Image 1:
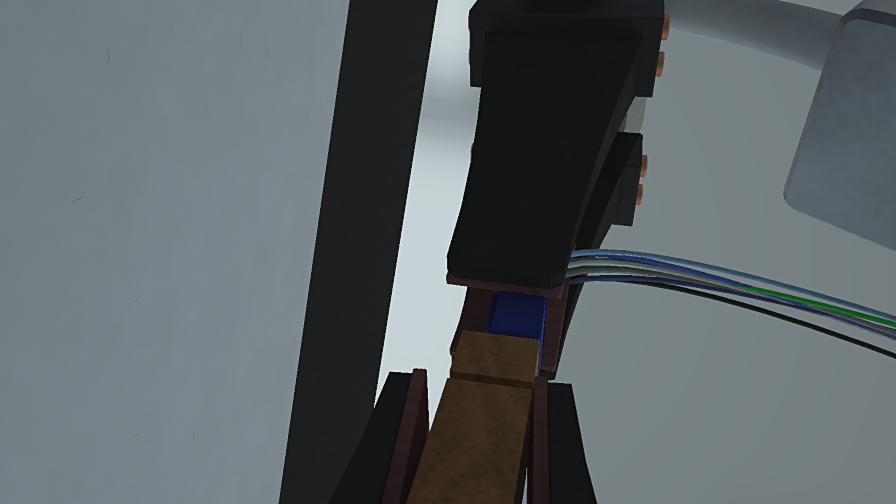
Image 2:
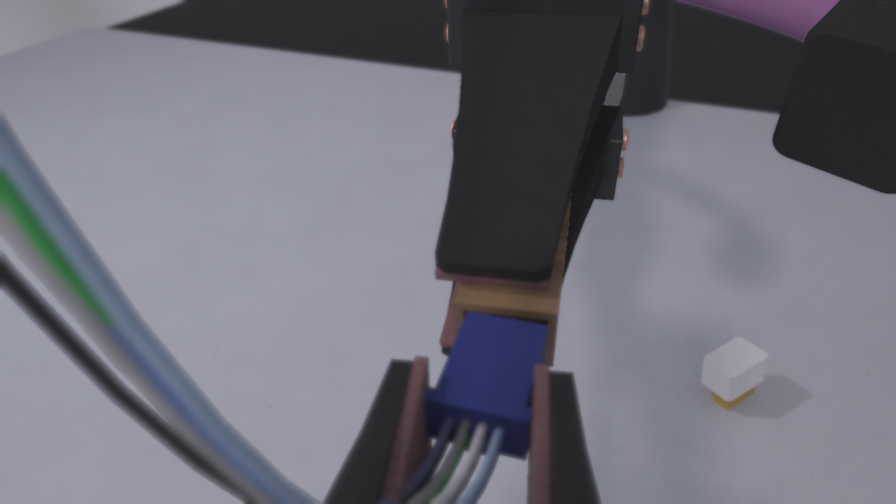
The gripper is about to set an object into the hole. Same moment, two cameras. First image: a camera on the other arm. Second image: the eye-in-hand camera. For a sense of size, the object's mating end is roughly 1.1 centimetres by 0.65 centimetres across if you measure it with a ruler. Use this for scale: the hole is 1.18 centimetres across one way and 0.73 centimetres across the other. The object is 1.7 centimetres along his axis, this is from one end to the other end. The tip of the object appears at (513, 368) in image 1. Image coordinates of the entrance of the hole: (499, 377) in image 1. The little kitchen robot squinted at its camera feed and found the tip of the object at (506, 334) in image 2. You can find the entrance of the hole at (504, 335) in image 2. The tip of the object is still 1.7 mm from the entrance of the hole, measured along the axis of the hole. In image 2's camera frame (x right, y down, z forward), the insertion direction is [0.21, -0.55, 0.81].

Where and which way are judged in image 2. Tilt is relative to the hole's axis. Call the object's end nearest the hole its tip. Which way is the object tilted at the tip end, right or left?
Right
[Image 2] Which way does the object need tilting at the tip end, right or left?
Left
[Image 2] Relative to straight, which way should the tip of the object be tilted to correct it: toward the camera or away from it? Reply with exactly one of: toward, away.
away
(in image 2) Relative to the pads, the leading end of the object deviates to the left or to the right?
Right
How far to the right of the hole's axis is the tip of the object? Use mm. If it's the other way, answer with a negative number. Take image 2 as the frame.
0
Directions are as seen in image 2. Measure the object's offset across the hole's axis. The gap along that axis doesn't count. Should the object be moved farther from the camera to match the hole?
Yes
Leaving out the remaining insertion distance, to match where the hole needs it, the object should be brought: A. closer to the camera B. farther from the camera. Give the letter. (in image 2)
B
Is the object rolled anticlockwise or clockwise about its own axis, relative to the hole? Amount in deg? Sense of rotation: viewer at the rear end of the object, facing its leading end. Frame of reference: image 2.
0°
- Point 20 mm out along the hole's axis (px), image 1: (519, 292)
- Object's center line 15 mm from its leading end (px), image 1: (523, 310)
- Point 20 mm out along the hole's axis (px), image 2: (481, 447)
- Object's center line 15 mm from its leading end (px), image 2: (478, 417)
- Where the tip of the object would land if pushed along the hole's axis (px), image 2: (508, 326)
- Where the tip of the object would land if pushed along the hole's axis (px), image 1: (512, 376)
